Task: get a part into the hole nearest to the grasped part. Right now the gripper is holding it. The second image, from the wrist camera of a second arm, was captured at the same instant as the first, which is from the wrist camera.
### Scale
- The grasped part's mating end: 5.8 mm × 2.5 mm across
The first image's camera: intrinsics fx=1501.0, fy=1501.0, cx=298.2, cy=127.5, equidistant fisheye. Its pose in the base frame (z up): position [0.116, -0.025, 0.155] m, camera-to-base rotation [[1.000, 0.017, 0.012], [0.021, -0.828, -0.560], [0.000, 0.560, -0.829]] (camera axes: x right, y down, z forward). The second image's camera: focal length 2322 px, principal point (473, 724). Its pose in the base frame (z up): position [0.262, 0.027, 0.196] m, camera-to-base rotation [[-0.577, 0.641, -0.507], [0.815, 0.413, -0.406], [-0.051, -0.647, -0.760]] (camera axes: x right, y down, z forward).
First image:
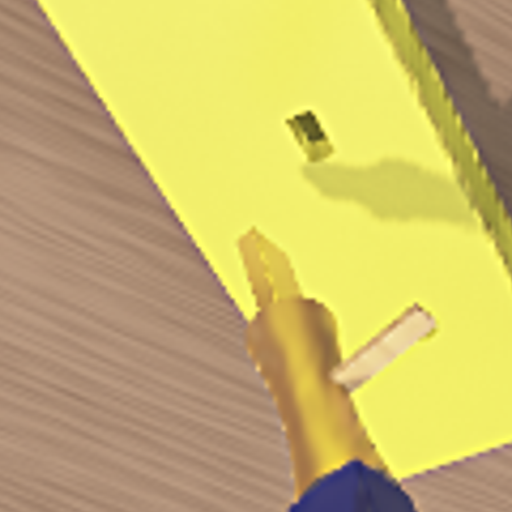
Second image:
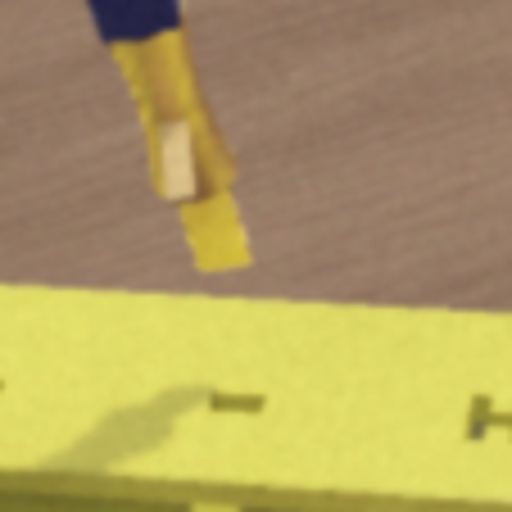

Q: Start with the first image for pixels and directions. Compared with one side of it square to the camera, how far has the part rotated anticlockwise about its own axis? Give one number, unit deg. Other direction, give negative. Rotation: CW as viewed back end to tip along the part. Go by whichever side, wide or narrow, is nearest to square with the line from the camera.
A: 27
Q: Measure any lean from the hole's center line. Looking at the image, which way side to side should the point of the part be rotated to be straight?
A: Right
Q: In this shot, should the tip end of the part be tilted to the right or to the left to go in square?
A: It should be tilted to the right.
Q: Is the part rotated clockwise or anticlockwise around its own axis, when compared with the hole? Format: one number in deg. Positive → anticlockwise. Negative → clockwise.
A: 15
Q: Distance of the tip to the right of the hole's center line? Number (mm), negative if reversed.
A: -5
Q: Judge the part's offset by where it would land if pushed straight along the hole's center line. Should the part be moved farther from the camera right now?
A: No
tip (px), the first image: (262, 247)
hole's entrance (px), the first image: (310, 136)
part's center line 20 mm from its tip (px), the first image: (304, 371)
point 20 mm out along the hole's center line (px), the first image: (312, 250)
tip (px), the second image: (225, 260)
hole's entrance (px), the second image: (237, 403)
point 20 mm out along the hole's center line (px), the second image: (213, 264)
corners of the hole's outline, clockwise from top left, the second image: (212, 391), (268, 395), (262, 414), (206, 411)
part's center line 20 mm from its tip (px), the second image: (182, 135)
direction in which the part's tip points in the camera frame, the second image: [0.13, 0.47, 0.87]
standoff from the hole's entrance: 16 mm
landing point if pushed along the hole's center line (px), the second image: (243, 369)
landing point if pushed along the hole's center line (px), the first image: (264, 159)
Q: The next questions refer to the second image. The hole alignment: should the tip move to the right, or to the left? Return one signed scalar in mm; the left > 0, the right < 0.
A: 1
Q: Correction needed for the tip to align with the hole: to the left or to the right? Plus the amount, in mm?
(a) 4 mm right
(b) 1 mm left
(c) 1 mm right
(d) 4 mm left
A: b
